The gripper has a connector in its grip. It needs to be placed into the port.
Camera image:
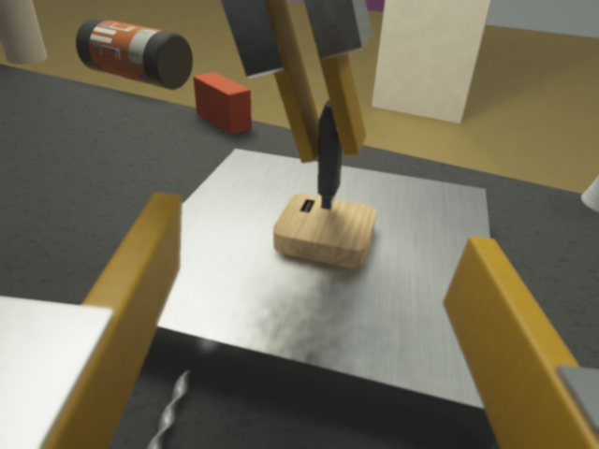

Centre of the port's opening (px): x=307, y=205
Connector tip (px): x=328, y=203
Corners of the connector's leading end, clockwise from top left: x=326, y=196, x=336, y=197, x=330, y=210, x=320, y=208
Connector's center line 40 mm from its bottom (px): x=331, y=125
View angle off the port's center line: 58°
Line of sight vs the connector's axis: 60°
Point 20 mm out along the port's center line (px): x=309, y=170
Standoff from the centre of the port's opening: 5 mm
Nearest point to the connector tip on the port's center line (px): x=308, y=197
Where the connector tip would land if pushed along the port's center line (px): x=327, y=211

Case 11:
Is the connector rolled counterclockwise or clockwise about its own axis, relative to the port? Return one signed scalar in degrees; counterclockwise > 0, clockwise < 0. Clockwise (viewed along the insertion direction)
0

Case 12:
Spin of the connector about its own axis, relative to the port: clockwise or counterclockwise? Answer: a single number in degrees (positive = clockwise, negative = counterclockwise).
0

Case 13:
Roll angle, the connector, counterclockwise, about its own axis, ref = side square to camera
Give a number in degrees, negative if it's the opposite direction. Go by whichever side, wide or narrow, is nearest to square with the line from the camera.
-12

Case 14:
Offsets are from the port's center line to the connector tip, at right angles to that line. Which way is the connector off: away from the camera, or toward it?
toward
